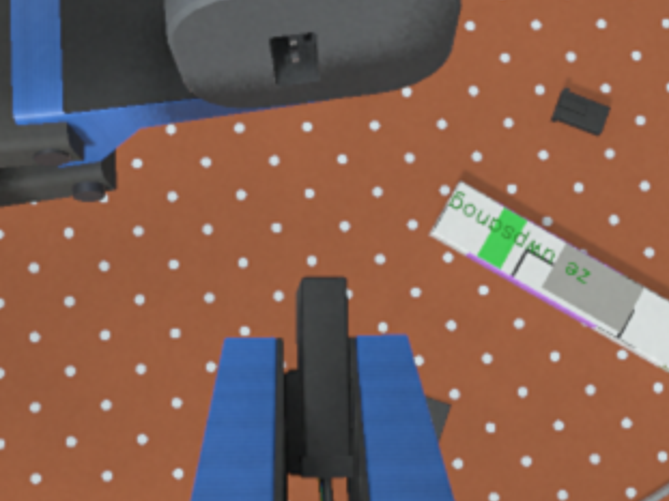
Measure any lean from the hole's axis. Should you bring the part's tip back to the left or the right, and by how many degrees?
The left, 5°

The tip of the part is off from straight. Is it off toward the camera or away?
toward
